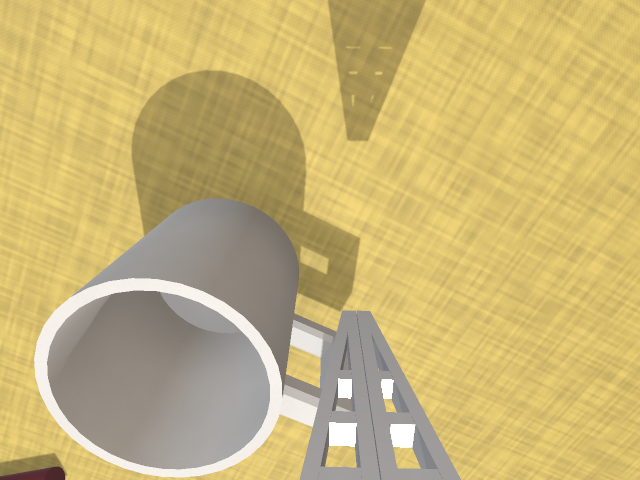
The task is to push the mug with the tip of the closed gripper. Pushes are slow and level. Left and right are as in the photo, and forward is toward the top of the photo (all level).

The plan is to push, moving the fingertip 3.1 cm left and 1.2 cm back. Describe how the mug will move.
It slides along with almost no turn.

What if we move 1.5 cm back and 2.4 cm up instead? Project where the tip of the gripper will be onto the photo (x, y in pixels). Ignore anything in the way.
(360, 423)

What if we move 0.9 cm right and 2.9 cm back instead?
(380, 397)
